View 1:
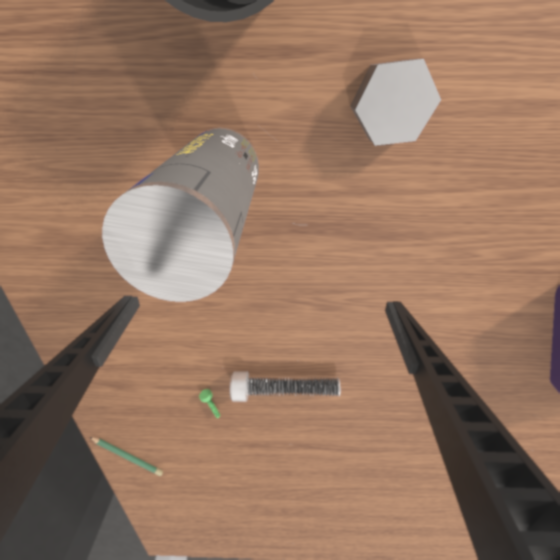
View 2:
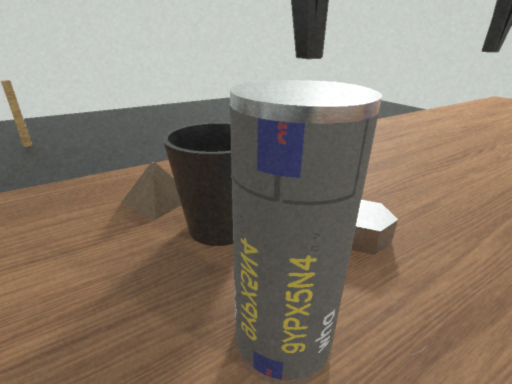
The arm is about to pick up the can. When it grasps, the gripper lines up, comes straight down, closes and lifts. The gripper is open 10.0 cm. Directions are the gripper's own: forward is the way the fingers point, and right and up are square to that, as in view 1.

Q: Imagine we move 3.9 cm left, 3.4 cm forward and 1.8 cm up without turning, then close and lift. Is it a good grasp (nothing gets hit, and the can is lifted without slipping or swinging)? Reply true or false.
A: true

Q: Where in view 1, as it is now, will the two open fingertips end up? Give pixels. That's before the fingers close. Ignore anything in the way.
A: (76, 224) and (290, 227)

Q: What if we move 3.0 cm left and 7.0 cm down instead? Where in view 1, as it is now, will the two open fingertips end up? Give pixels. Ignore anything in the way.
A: (112, 407) and (303, 412)

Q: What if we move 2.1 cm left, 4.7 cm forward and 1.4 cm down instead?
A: (139, 270) and (321, 273)
